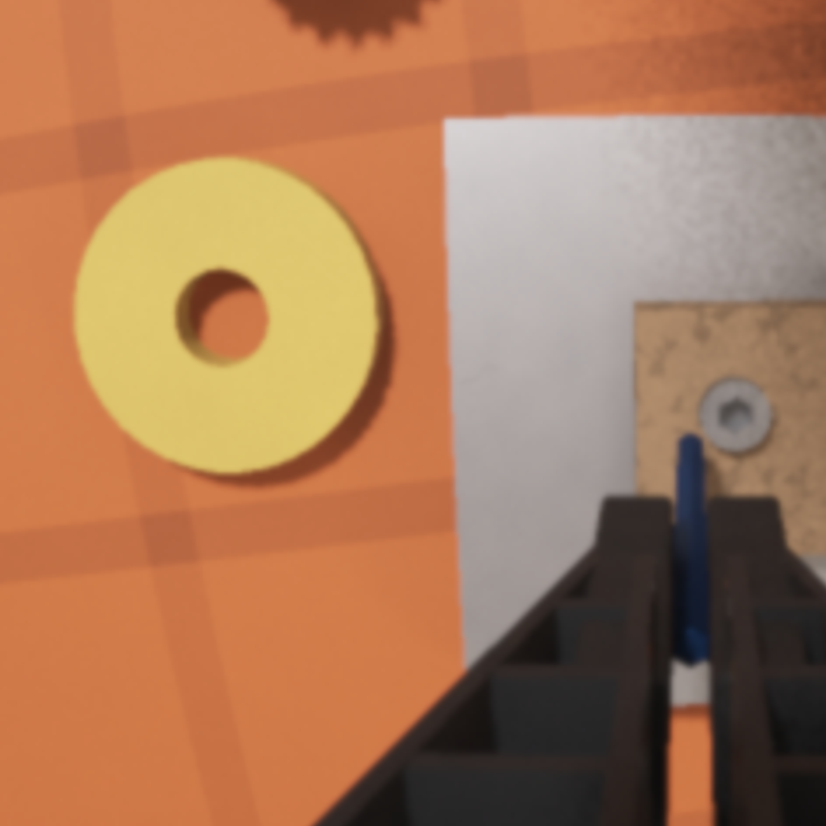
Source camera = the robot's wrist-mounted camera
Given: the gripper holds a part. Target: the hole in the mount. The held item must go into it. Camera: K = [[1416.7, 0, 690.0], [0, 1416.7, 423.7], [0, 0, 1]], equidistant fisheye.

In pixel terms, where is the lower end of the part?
(690, 446)
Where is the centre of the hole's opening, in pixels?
(735, 416)
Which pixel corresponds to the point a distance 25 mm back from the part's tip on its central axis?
(690, 522)
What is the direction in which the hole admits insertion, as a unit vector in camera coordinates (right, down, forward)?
[-0.08, -0.21, 0.97]
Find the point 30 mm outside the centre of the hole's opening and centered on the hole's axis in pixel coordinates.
(768, 480)
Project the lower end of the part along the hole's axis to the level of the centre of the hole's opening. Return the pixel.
(687, 437)
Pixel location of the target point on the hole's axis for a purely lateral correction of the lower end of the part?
(740, 424)
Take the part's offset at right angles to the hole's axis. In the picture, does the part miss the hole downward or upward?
It misses downward in the picture.
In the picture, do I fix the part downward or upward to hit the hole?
Fix it upward in the picture.
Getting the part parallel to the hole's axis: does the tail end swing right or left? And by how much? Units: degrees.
4° right
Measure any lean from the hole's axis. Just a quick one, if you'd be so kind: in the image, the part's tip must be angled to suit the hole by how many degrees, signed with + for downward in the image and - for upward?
+4°
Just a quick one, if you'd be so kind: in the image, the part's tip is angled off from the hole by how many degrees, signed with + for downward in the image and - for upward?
-4°
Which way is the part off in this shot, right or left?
It's off to the left.
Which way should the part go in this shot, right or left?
It should go right.
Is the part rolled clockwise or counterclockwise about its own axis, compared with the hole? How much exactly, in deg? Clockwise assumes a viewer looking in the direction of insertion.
Hard to tell from this view: probably between 4° clockwise and 24° counterclockwise. A closer look or another angle would help.
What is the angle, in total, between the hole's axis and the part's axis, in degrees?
6
